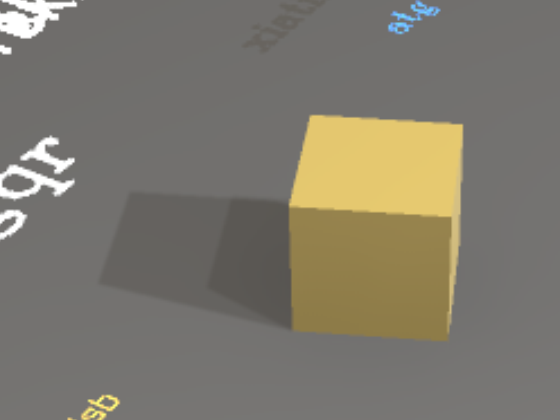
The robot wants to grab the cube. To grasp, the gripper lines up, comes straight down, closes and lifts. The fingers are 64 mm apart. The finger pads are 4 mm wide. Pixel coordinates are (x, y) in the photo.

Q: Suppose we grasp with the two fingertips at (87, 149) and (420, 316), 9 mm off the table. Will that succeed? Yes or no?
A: No
